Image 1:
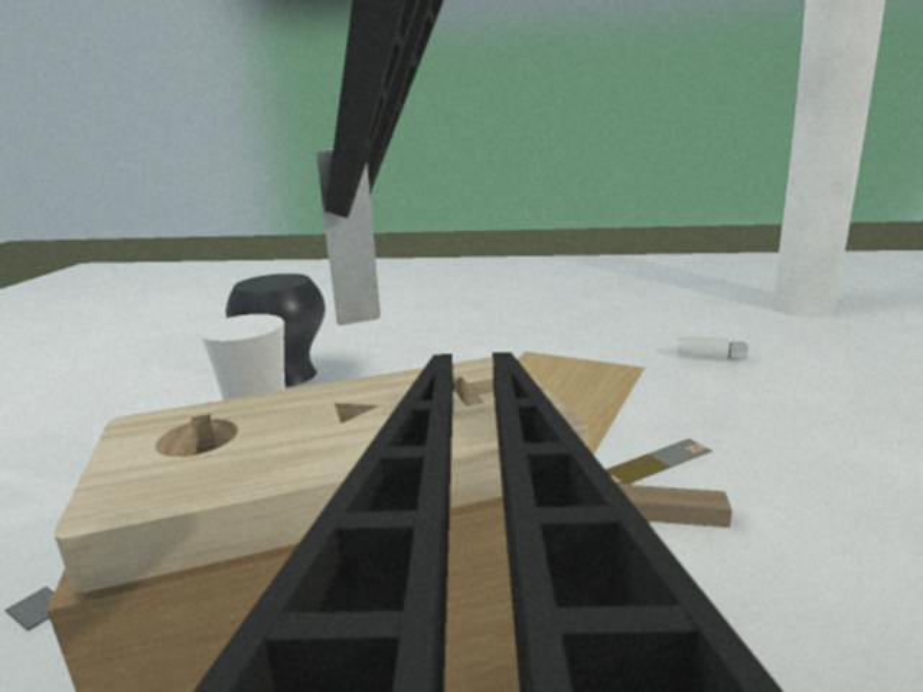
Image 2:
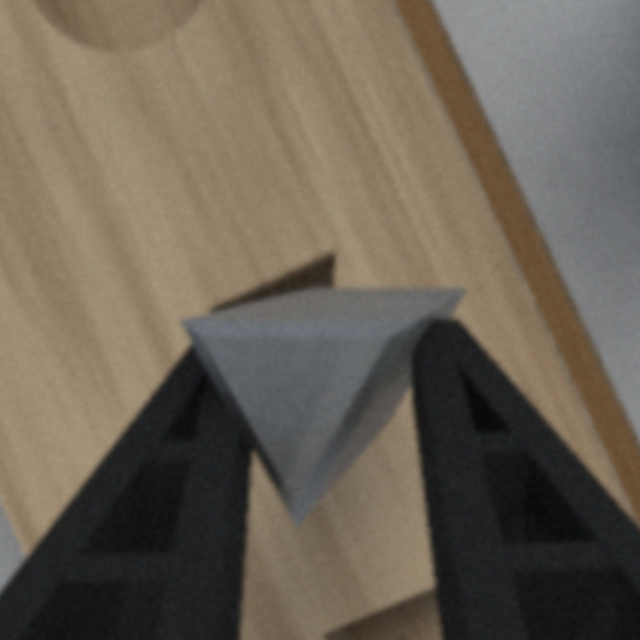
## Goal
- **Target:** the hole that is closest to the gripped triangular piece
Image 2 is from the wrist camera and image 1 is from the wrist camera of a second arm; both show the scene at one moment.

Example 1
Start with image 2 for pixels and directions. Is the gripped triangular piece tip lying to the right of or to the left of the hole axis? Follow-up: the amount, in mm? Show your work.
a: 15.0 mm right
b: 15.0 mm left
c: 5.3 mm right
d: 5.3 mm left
Leading end at (391, 332), hole at (288, 317)
Gap along the axis ≈ 26.3 mm
Pushed straight in, it lands at (416, 316)
Its miss has a component of 127.6 px right
Scale that way ≈ 8.53 px/mm
Offset = 127.6 / 8.53 = 15.0 mm
=> a

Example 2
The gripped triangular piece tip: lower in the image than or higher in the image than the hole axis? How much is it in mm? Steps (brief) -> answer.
Leading end at (391, 332), hole at (288, 317)
Gap along the axis ≈ 26.3 mm
Pushed straight in, it lands at (416, 316)
Its miss has a component of 2.2 px toward the top of the picture
Scale that way ≈ 8.59 px/mm
Offset = 2.2 / 8.59 = 0.3 mm
=> Higher, 0.3 mm

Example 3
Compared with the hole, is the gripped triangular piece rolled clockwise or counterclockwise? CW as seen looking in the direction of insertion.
Clockwise
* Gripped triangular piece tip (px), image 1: (356, 320)
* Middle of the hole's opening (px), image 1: (352, 409)
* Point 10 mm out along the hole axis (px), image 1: (349, 382)
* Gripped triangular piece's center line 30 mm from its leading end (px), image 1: (346, 231)
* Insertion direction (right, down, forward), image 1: [0.04, 0.94, 0.35]
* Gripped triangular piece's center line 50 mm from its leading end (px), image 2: (307, 383)
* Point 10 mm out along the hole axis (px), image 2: (272, 322)
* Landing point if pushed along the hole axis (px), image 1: (364, 390)
